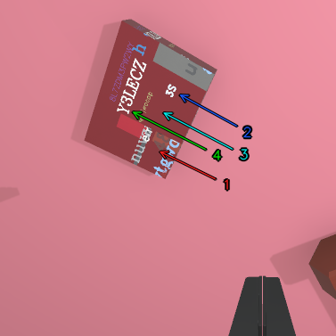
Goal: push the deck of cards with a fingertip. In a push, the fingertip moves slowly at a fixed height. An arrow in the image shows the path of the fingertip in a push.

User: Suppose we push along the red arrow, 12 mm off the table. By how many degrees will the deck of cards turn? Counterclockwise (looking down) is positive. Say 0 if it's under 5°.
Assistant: -14
